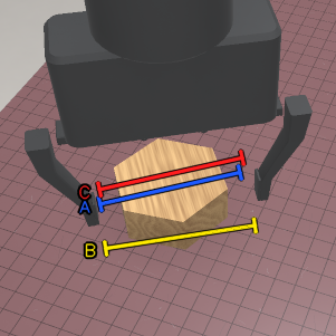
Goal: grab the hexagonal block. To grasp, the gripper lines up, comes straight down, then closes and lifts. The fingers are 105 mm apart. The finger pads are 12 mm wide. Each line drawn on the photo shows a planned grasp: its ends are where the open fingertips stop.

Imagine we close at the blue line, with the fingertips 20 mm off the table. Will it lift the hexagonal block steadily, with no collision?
Yes.
